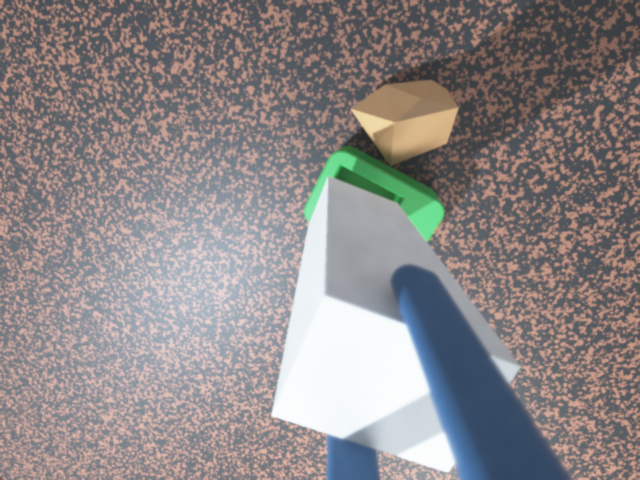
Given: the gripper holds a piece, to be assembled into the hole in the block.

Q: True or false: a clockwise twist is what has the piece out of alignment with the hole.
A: False
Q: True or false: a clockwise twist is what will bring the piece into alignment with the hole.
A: True
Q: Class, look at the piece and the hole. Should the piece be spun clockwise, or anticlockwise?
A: clockwise
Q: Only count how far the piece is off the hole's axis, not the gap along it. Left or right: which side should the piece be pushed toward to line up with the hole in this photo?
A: right
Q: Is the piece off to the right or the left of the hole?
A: It's off to the left.
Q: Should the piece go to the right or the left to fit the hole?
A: It should go to the right.
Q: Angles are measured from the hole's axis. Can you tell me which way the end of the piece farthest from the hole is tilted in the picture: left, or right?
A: Right
